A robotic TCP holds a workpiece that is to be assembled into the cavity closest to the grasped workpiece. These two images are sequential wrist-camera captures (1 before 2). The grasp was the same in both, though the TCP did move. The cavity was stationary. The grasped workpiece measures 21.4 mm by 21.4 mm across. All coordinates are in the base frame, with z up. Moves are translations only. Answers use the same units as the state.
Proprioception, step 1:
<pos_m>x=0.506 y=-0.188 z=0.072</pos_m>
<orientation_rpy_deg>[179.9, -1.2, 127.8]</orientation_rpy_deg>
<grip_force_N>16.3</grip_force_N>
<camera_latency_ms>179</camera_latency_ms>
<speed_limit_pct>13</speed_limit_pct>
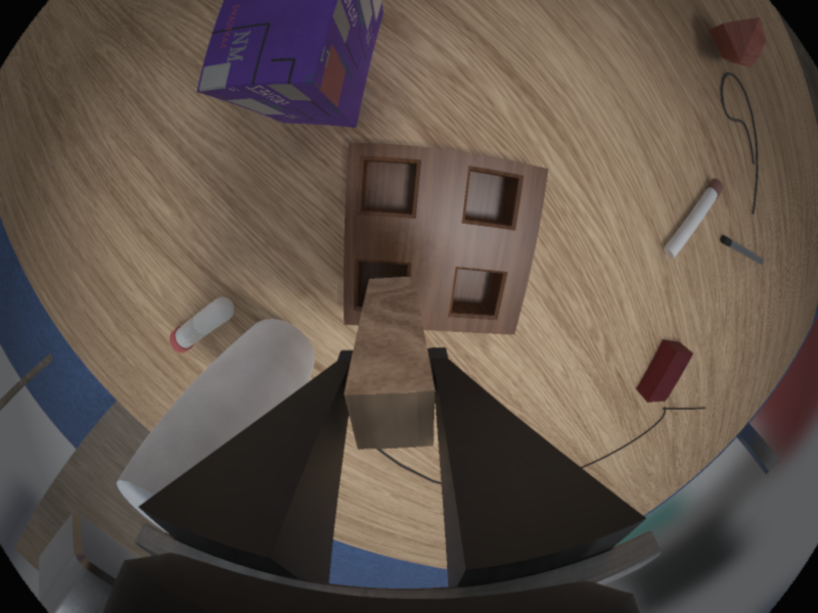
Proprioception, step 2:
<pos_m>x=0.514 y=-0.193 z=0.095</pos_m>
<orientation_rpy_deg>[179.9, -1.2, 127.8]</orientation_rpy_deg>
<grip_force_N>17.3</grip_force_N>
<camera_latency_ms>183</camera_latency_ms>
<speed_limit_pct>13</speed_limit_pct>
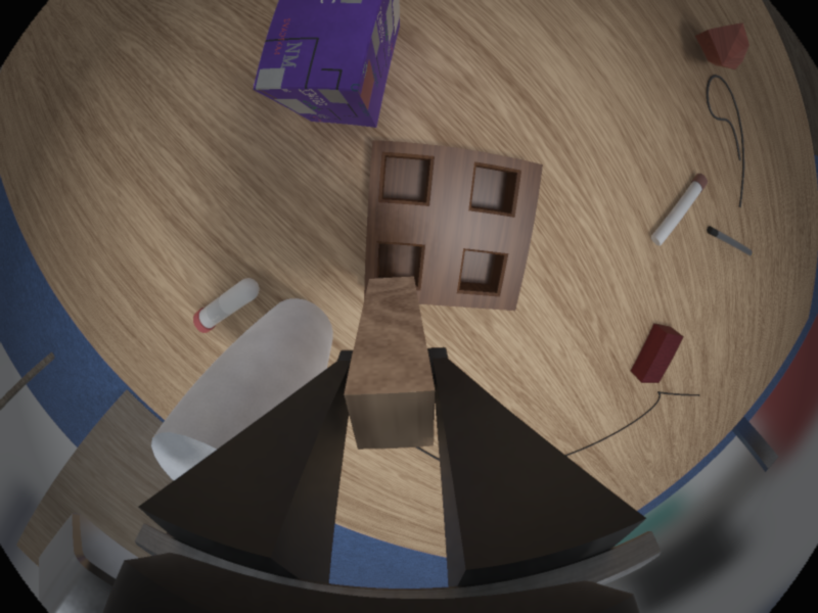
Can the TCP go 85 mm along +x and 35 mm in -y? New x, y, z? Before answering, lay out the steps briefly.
Now at x=0.514 y=-0.193 z=0.095
Move by x=0.085 y=-0.035 z=0.000
x: 0.514 + 0.085 = 0.599
y: -0.193 - 0.035 = -0.228
z: 0.095 + 0.000 = 0.095
Final answer: x=0.599 y=-0.228 z=0.095
